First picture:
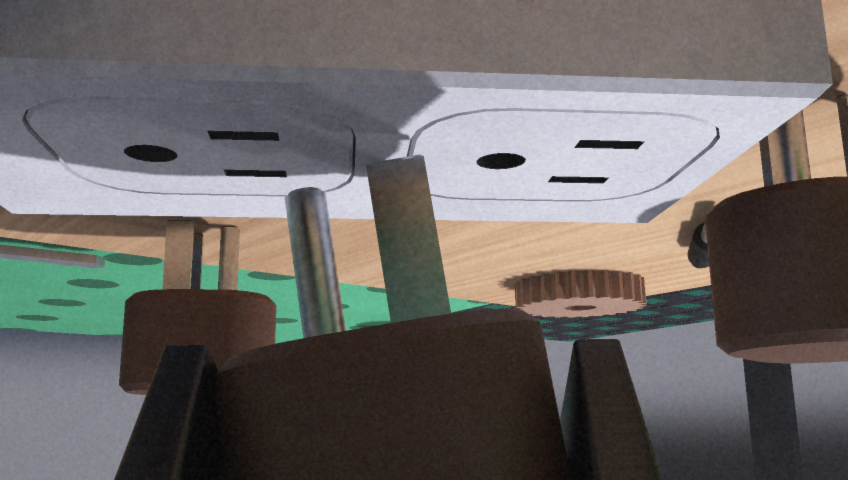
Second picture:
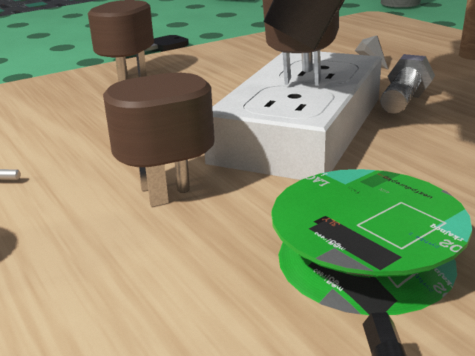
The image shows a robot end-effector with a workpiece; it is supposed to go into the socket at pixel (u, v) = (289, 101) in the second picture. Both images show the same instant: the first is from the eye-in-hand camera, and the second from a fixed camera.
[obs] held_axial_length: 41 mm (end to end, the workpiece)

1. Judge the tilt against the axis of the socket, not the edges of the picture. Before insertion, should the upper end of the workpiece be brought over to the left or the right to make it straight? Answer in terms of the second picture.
right
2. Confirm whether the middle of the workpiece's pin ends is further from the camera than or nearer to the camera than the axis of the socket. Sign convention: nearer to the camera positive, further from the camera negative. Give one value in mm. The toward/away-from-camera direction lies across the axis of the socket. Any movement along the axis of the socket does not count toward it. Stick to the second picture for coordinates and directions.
-22
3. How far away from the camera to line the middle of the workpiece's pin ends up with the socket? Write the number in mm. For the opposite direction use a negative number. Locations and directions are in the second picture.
-22
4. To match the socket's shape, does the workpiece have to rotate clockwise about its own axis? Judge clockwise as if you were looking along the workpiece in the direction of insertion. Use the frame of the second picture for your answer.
Yes
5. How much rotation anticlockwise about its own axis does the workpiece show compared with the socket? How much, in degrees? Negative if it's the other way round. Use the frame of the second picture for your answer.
7
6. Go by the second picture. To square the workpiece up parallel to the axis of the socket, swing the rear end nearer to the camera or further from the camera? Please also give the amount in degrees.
8° further
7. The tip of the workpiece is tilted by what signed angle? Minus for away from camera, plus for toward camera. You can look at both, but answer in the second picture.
-8°
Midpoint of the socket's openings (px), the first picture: (550,162)
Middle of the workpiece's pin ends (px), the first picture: (354,183)
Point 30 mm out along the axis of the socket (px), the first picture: (563,423)
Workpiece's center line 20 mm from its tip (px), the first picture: (381,355)
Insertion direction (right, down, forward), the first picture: [-0.01, -0.97, 0.24]
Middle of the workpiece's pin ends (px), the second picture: (305,76)
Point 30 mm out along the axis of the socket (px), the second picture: (289,24)
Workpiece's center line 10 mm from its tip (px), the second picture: (304,54)
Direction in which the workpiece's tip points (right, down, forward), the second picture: [0.11, 0.81, 0.58]
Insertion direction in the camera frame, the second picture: [0.04, 0.89, 0.46]
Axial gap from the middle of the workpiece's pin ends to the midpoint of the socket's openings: 3 mm
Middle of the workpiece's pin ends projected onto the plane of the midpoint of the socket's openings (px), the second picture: (305,82)
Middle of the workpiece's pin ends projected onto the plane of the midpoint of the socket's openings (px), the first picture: (355,161)
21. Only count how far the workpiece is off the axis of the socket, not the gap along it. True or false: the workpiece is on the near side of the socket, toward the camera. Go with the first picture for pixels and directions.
True
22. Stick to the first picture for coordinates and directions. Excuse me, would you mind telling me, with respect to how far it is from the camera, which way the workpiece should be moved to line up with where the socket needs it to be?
Farther from the camera
